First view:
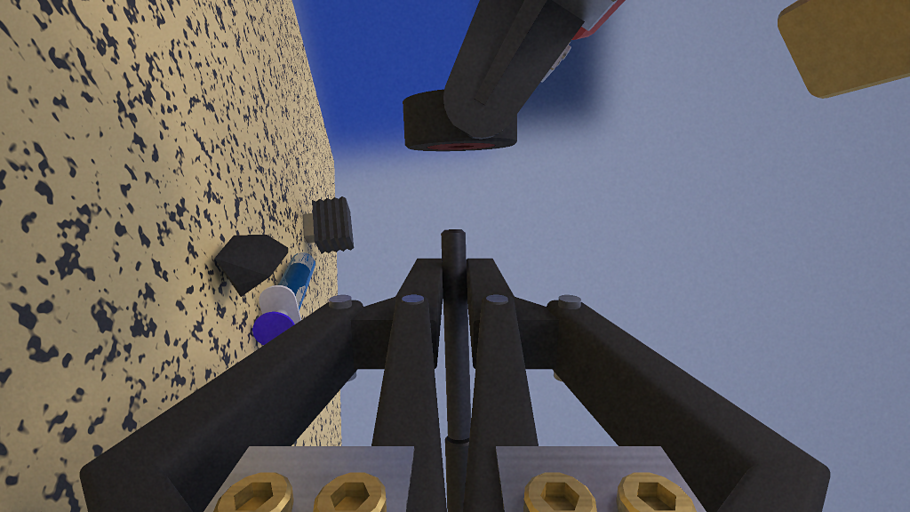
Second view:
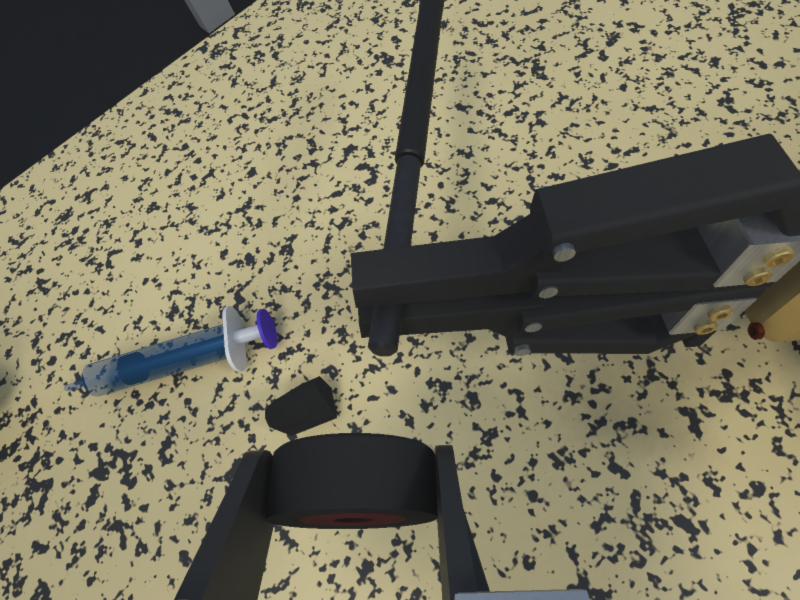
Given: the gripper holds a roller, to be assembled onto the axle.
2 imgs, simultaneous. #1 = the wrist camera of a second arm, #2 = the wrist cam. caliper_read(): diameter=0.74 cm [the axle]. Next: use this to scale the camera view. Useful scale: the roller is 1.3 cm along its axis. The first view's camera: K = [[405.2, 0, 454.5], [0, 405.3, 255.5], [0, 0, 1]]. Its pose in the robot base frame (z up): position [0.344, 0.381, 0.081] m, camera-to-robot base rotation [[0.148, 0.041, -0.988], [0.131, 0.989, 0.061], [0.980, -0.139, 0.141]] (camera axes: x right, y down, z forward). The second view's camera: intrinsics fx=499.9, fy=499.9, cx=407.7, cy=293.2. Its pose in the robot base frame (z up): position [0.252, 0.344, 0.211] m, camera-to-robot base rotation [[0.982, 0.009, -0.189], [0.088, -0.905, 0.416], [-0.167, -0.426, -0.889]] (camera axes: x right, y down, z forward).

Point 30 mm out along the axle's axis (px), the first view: (449, 127)
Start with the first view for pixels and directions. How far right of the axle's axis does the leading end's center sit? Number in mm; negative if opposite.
3.2
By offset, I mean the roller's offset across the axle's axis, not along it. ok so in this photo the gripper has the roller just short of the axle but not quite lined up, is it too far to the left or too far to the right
too far to the right
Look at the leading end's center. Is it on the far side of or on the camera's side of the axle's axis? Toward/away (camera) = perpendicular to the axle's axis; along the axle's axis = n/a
Far side
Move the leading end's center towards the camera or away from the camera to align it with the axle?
Towards
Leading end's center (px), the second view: (355, 453)
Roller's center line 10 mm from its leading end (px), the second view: (353, 504)
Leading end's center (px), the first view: (461, 146)
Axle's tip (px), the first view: (453, 229)
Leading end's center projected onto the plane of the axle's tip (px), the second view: (371, 345)
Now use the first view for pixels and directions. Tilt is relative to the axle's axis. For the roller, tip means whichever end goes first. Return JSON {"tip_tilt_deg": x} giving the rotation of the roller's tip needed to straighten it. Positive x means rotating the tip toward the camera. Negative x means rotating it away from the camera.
{"tip_tilt_deg": 7}
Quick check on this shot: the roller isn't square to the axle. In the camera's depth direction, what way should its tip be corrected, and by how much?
Toward the camera, 7°
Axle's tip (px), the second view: (382, 352)
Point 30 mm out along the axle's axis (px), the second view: (363, 482)
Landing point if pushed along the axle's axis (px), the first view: (463, 229)
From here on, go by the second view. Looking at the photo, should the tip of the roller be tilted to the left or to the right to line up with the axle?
To the right.
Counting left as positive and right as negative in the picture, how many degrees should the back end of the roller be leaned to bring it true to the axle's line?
7°
